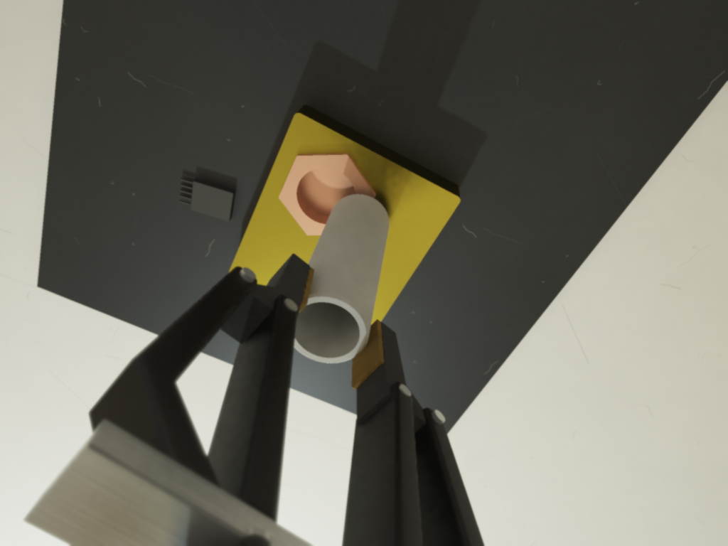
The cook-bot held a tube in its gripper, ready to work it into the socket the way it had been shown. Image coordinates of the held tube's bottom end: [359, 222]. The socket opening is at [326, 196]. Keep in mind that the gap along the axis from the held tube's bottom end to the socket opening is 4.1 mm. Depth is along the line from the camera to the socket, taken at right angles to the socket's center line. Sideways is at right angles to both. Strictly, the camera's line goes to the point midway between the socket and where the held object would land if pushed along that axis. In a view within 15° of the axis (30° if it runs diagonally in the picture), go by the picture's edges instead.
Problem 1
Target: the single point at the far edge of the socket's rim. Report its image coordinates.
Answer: [317, 222]
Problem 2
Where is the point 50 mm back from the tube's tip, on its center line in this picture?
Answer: [345, 268]
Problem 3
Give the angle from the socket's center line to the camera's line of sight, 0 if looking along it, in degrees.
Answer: 25 degrees
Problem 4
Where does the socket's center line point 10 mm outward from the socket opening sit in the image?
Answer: [322, 204]
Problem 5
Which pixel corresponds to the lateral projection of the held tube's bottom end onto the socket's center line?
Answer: [324, 200]
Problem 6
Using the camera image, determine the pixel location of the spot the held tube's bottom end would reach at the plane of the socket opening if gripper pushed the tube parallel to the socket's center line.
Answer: [360, 219]
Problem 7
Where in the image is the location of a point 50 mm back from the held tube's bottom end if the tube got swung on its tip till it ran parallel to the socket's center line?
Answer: [345, 270]
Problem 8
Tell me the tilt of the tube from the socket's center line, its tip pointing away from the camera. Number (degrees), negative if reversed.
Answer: 1
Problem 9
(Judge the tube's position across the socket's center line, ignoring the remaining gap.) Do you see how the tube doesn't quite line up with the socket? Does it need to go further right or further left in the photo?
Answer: It needs to go further left.
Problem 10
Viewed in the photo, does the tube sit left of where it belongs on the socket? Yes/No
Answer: No
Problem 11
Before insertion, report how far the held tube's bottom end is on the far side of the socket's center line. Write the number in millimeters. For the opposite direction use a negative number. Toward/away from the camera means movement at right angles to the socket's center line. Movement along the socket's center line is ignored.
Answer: 4.9
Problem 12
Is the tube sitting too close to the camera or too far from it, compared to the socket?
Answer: Too far
